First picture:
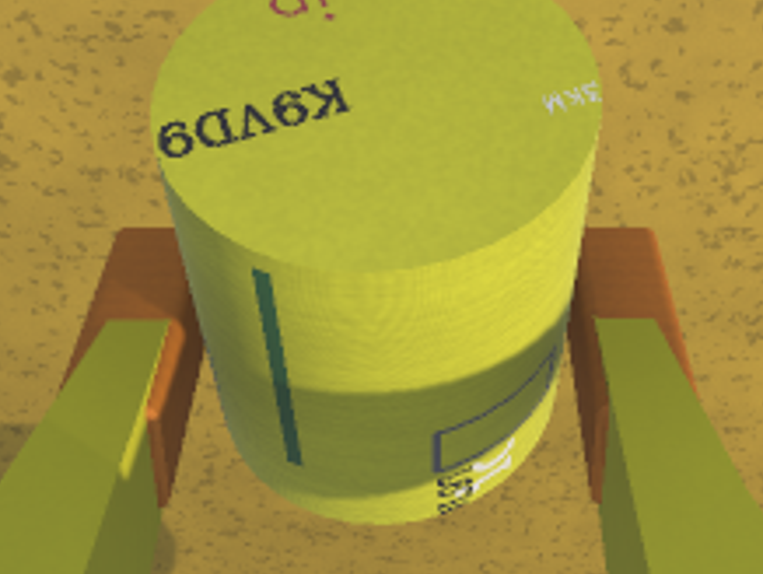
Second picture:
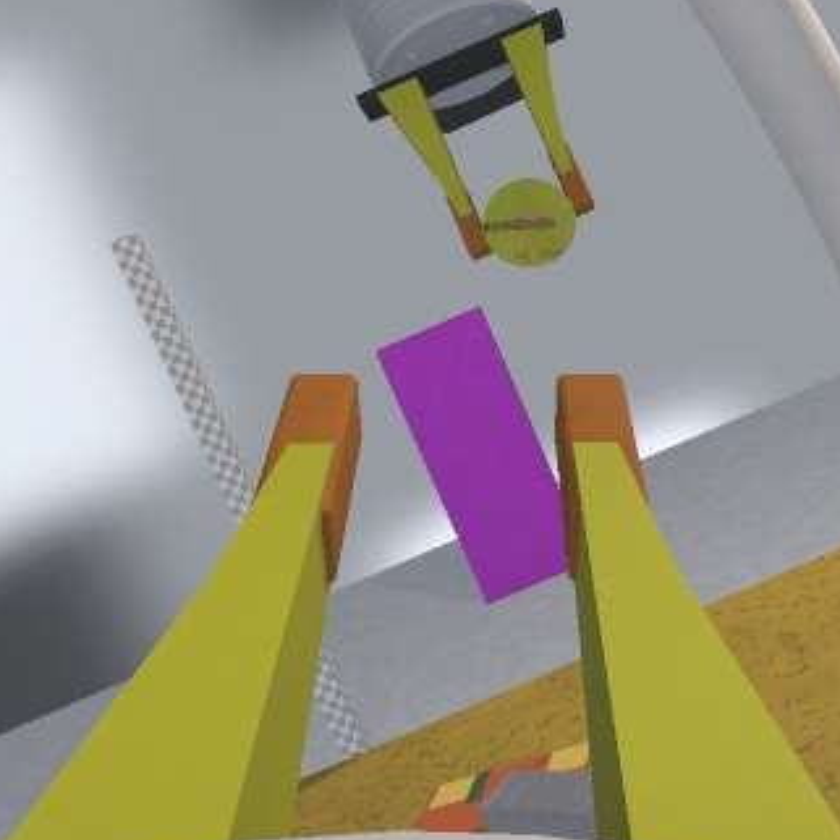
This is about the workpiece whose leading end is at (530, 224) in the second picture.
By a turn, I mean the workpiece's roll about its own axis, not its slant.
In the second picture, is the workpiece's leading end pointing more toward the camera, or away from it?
Toward
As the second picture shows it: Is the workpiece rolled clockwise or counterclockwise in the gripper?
Clockwise
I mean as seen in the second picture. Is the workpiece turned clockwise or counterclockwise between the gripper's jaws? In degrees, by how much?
20.4° clockwise
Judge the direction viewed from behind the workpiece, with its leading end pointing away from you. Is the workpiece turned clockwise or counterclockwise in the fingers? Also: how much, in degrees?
20.4° counterclockwise
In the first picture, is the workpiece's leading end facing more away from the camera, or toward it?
Away
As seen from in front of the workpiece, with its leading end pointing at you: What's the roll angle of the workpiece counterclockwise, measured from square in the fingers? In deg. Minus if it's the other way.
-20.4
